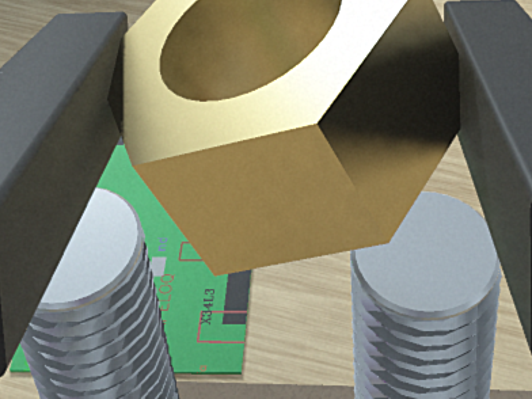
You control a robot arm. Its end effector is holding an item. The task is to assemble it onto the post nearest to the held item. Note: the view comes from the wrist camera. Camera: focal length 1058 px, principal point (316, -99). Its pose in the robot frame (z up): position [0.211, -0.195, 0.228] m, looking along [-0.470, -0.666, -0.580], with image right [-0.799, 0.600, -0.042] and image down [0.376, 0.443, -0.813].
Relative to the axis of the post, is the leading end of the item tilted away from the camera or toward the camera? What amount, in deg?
toward, 2 degrees
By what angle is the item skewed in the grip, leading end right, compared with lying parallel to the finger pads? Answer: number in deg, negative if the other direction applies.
+22
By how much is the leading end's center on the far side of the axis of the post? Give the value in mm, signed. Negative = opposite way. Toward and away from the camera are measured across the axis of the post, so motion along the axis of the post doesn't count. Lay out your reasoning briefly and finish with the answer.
Leading end at (317, 136), post at (425, 248)
Gap along the axis ≈ 34.1 mm
Pushed straight on, it lands at (327, 293)
Its miss has a component of 45.5 px toward the camera
Scale that way ≈ 5.7 px/mm
Offset = 45.5 / 5.7 = 8.0 mm
Answer: -8.0
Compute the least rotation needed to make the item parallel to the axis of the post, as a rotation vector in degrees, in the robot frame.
[-15, -15, 0]
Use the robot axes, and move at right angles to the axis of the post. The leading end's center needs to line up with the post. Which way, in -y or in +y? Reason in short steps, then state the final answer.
Move right ≈ 14.9 mm, along [-0.78, 0.63, 0.00]
Move away from the camera ≈ 8.0 mm, along [-0.63, -0.78, 0.00]
y: 14.9 × 0.63 + 8.0 × -0.78 = 3.1 mm
Answer: +y
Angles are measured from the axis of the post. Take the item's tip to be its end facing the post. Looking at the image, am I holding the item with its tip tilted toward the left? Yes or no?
No
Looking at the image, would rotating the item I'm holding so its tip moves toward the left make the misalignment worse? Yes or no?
No
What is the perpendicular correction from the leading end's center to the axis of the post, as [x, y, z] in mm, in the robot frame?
[-16.6, 3.2, 0.0]
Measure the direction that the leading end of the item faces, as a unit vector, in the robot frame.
[-0.26, 0.26, -0.93]
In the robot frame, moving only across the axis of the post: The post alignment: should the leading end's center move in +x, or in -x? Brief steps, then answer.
Move right ≈ 14.9 mm, along [-0.78, 0.63, 0.00]
Move away from the camera ≈ 8.0 mm, along [-0.63, -0.78, 0.00]
x: 14.9 × -0.78 + 8.0 × -0.63 = -16.7 mm
Answer: -x
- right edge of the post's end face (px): (496, 248)
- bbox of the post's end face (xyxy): [355, 192, 496, 310]
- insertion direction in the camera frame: [0.04, 0.81, 0.58]
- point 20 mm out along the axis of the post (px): (427, 161)
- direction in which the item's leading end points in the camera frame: [0.40, 0.77, 0.49]
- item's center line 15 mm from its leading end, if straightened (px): (312, 52)
